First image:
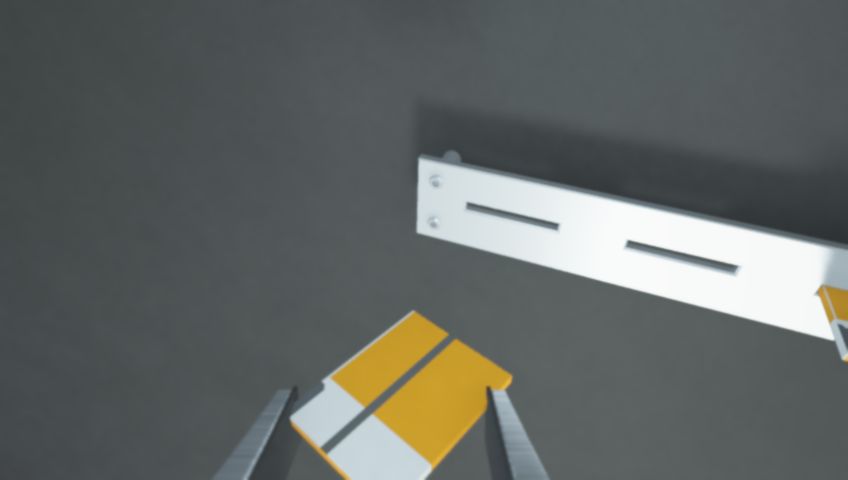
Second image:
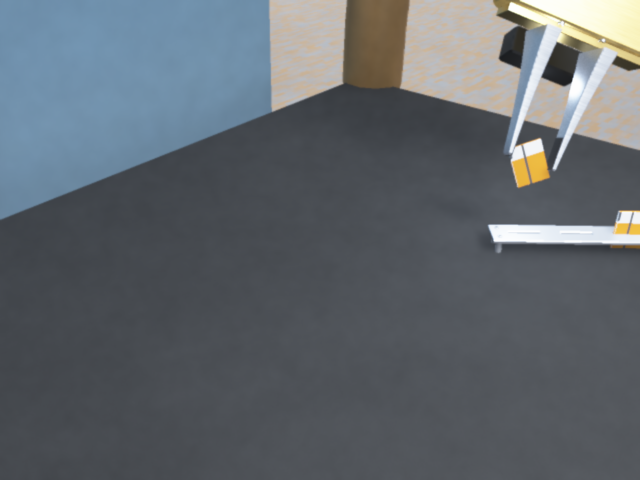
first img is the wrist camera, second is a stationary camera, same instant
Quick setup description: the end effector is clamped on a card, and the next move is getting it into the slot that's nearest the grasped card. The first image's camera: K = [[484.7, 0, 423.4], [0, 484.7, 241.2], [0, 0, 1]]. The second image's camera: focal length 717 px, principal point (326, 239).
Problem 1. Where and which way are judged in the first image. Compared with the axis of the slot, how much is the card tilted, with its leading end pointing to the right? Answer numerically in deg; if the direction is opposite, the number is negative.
21

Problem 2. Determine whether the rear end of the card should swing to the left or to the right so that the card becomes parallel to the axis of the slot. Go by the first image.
Right

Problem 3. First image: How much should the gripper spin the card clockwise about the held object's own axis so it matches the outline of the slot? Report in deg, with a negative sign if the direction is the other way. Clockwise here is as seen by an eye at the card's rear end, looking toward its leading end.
1

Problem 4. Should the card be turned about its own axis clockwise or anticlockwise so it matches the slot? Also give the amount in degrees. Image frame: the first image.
1° clockwise
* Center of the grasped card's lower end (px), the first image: (459, 344)
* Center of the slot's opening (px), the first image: (510, 217)
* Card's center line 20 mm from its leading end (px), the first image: (386, 411)
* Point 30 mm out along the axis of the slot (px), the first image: (479, 294)
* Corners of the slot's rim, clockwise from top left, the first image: (465, 202), (559, 224), (557, 232), (464, 210)
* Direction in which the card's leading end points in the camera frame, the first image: [0.66, -0.43, 0.61]
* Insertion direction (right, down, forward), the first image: [0.35, -0.59, 0.73]
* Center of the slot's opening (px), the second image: (524, 232)
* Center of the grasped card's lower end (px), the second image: (533, 182)
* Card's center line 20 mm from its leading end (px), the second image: (527, 158)
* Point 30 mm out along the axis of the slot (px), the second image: (530, 197)
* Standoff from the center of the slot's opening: 43 mm
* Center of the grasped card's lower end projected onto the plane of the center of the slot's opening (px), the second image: (524, 232)
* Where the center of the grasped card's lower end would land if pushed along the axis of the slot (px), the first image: (509, 220)
